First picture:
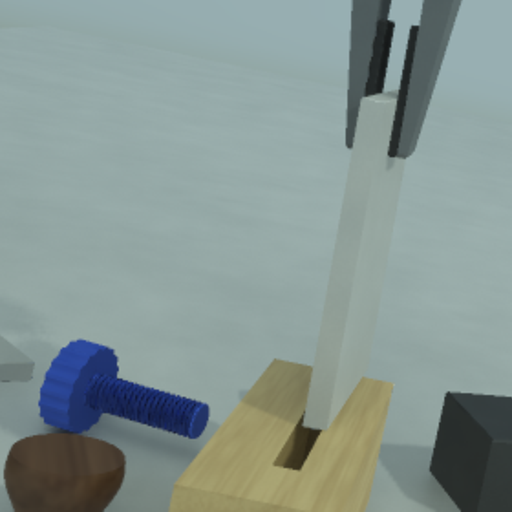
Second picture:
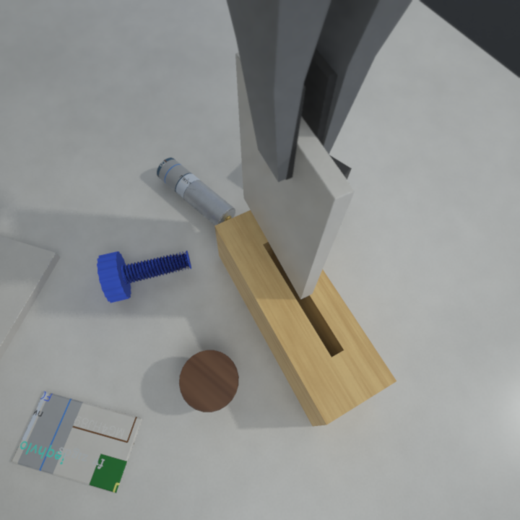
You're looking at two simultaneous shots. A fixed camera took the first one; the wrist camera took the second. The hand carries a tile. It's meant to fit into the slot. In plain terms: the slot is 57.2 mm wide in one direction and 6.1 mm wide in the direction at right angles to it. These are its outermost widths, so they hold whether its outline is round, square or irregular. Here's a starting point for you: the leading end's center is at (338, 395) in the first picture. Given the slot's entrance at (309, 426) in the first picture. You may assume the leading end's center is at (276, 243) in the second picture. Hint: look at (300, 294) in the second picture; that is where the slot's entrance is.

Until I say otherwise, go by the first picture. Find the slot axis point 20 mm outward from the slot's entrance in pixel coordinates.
(327, 343)
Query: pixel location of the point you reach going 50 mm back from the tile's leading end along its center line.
(372, 202)
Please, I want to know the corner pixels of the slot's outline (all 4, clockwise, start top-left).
(317, 389), (341, 394), (300, 471), (271, 465)
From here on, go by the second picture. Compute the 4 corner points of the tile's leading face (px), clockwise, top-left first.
(243, 198), (254, 193), (312, 293), (300, 299)
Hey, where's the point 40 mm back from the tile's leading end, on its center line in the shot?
(281, 193)
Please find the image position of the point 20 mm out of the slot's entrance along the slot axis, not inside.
(308, 276)
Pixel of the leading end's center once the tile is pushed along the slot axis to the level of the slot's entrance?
(275, 243)
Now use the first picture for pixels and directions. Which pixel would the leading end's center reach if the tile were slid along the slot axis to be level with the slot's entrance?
(337, 396)
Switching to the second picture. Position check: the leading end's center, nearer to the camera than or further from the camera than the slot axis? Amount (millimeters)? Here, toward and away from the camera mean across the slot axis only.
further, 20.7 mm
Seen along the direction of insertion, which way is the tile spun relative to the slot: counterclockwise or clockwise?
It's spun clockwise.
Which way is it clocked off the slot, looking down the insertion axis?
Clockwise
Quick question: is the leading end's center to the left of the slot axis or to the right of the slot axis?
left
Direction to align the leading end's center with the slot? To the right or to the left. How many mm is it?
right, 16.3 mm
